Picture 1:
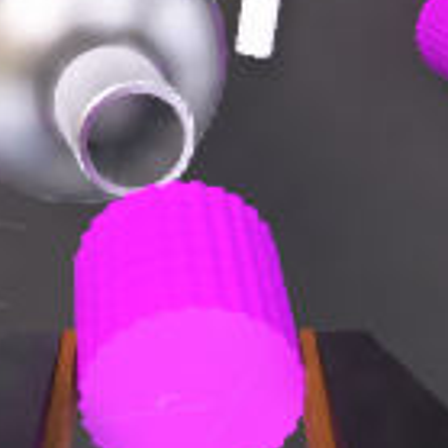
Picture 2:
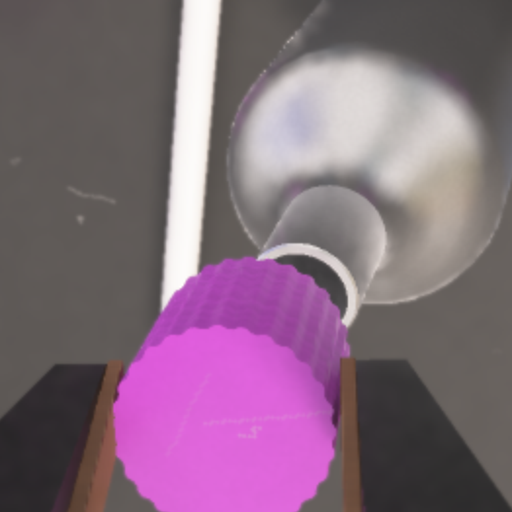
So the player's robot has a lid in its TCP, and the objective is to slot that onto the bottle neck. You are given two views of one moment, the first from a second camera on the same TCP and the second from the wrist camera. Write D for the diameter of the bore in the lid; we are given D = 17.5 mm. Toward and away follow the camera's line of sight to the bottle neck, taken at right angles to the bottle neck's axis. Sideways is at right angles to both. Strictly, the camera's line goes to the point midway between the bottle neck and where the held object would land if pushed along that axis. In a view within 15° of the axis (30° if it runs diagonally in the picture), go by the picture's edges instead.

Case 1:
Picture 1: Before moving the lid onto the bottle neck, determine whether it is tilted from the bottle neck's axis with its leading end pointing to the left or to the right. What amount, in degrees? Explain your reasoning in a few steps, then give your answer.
Leading end at [176, 267]
20 mm back along its center line: [190, 377]
If it were straight, that would be at [222, 343]
The difference has a component of 30.4 px to the left
At about 9.65 px/mm, that's 30.4 / 9.65 = 3.2 mm
Its back end leans asin(3.2 / 20) = 9° that way, so its leading end points to the right
=> Right, 9°
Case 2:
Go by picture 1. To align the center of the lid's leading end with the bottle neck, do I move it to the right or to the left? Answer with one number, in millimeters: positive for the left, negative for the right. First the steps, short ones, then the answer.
Leading end at [176, 267], bottle neck at [136, 141]
Gap along the axis ≈ 25.6 mm
Pushed straight on, it lands at [131, 192]
Its miss has a component of 6.2 px to the left
Scale that way ≈ 7.54 px/mm
Offset = 6.2 / 7.54 = 0.8 mm
=> -0.8
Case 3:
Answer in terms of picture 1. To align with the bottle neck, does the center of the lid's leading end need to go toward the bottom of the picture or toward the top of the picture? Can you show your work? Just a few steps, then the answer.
Leading end at [176, 267], bottle neck at [136, 141]
Gap along the axis ≈ 25.6 mm
Pushed straight on, it lands at [131, 192]
Its miss has a component of 50.6 px toward the bottom of the picture
Scale that way ≈ 7.24 px/mm
Offset = 50.6 / 7.24 = 7.0 mm
=> Up
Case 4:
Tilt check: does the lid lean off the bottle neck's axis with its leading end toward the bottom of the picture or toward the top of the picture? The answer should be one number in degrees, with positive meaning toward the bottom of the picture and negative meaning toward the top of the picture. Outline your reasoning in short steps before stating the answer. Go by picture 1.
Leading end at [176, 267]
20 mm back along its center line: [190, 377]
If it were straight, that would be at [222, 343]
The difference has a component of 32.8 px toward the bottom of the picture
At about 8.74 px/mm, that's 32.8 / 8.74 = 3.8 mm
Its back end leans asin(3.8 / 20) = 11° that way, so its leading end points toward the top of the picture
=> -11
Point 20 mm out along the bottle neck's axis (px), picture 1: [171, 192]
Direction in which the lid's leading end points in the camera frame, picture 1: [-0.09, -0.47, 0.88]
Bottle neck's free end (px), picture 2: [301, 295]
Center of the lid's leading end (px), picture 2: [252, 349]
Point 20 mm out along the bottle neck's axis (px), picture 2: [261, 372]
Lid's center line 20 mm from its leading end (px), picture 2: [228, 417]
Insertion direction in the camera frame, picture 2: [0.23, -0.46, 0.86]
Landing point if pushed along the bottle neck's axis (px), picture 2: [306, 251]
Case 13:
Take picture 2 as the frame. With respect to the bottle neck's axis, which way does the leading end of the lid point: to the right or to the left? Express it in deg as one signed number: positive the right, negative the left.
-3
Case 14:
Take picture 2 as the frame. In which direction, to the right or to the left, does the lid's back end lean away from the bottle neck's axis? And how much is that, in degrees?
Right, 3°
